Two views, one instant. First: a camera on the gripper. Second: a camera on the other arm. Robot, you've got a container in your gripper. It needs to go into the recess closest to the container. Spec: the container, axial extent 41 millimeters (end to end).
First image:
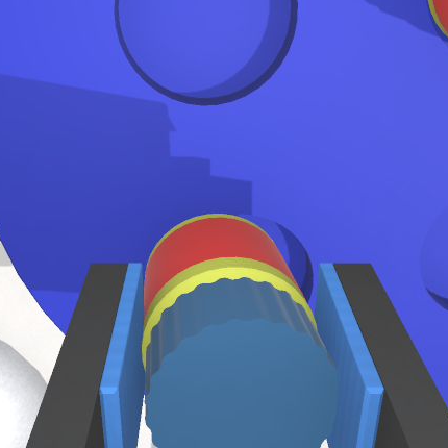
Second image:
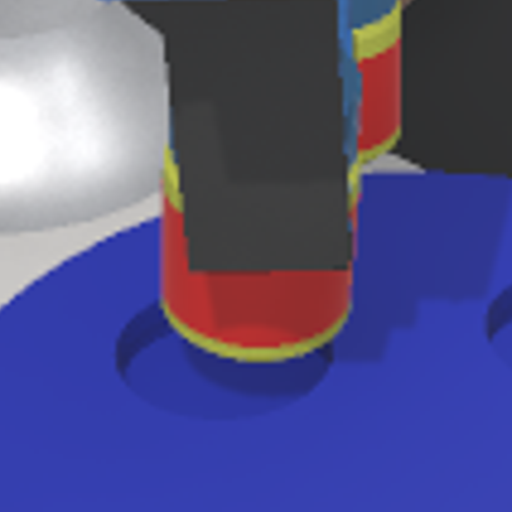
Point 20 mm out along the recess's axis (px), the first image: (247, 341)
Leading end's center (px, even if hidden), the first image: (213, 275)
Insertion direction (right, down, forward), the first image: [-0.03, -0.36, 0.93]

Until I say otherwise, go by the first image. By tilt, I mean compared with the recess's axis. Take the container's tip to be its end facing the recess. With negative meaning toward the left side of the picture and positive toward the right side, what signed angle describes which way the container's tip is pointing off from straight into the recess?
-3°

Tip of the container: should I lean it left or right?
Right.
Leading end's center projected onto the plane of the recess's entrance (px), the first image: (213, 266)
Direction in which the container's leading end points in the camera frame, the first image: [-0.08, -0.29, 0.95]
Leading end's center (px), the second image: (254, 308)
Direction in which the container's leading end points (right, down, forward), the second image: [-0.02, 0.86, 0.51]
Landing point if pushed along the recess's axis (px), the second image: (255, 328)

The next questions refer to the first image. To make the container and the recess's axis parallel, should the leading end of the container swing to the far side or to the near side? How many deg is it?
Near side, 4°
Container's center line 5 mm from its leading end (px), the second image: (256, 282)
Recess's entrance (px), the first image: (237, 284)
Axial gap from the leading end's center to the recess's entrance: 3.6 mm
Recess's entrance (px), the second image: (224, 348)

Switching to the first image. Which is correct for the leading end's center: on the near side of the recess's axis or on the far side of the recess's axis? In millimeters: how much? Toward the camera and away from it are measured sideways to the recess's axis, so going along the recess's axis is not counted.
Near side, 4.9 mm

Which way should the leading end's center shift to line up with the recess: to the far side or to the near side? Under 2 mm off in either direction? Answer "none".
Far side

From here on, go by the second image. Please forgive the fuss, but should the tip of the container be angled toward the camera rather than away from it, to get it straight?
Yes
